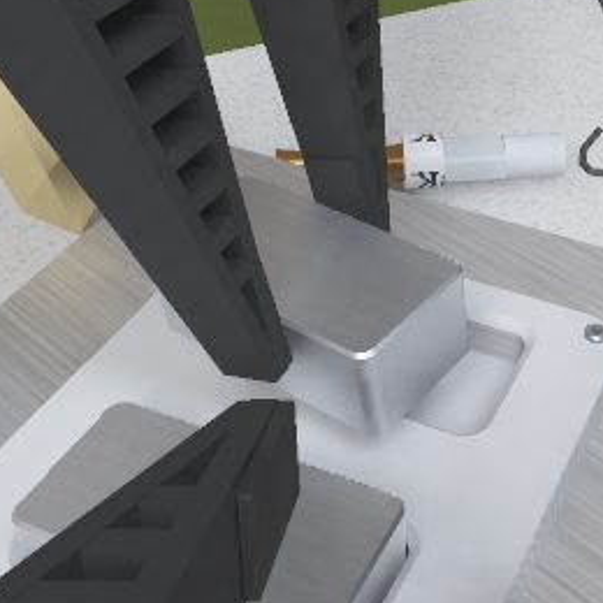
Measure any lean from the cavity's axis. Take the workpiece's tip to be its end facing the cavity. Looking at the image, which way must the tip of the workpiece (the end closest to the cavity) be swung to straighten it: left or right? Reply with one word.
left
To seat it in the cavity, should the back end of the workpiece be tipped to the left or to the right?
right
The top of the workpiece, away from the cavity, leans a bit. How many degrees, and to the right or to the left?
5.6° to the left
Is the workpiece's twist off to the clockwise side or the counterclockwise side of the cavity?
clockwise
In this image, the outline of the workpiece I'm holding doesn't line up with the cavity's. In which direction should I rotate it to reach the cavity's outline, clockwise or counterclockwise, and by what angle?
Counterclockwise, 13.7°.
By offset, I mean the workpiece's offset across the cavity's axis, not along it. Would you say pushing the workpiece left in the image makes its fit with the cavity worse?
Yes
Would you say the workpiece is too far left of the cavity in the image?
Yes
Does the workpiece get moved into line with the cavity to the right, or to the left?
right
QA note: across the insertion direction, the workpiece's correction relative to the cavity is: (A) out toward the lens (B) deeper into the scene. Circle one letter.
B
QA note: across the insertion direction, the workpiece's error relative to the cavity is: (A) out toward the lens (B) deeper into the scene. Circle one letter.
A
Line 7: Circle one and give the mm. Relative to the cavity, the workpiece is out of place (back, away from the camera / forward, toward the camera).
Forward, toward the camera, 2.6 mm
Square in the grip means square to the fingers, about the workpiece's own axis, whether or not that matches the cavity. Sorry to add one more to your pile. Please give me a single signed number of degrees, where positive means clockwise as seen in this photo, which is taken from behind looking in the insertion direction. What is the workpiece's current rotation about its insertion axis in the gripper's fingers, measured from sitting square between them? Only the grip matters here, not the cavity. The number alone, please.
13.9
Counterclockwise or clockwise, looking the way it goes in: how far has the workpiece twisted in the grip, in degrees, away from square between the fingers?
clockwise, 13.9 degrees
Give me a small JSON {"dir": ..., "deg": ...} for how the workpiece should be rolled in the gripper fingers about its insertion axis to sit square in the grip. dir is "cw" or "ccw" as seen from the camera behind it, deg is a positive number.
{"dir": "ccw", "deg": 13.9}
